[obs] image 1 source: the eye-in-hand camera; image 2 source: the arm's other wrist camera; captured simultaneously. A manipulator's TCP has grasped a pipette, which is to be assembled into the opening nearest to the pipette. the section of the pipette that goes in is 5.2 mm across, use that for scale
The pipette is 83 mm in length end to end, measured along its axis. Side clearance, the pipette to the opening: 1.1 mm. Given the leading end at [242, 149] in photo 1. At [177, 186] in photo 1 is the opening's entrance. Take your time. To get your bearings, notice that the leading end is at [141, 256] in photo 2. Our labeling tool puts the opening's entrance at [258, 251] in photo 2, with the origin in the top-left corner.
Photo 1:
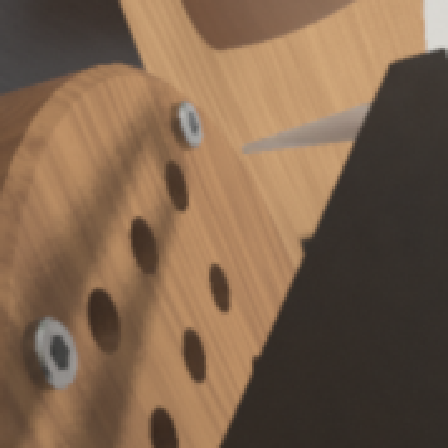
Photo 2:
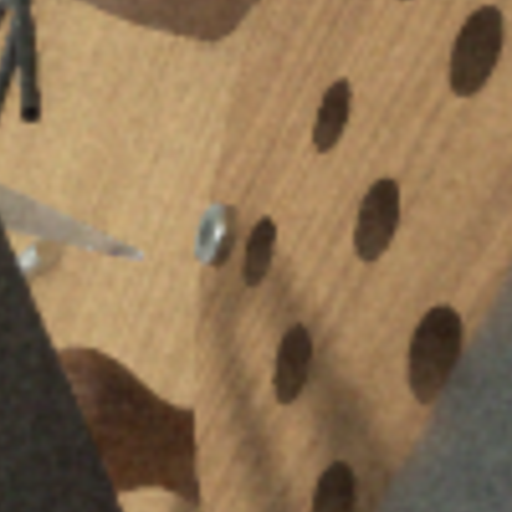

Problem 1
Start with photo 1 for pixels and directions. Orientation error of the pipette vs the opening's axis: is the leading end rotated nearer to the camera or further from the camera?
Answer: nearer
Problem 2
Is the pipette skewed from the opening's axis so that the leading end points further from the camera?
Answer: no
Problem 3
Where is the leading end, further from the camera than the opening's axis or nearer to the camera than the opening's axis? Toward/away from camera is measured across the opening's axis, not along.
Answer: nearer
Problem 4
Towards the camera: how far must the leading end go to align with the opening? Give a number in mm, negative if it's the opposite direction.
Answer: -2.4
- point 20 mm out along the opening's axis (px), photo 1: [317, 151]
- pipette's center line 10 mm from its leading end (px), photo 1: [317, 132]
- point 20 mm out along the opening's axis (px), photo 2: [65, 199]
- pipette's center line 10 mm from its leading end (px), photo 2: [46, 222]
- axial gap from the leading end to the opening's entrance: 11.0 mm
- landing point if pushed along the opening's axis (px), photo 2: [247, 285]
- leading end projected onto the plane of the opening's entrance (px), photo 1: [165, 169]
